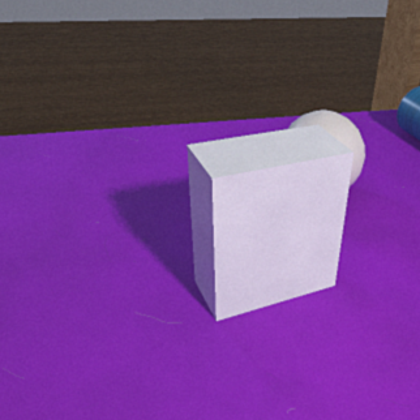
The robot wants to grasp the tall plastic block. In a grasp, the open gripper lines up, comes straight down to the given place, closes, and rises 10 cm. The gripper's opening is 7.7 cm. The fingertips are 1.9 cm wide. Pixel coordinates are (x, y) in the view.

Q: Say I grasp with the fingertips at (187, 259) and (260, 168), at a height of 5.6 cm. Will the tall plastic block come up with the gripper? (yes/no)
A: no
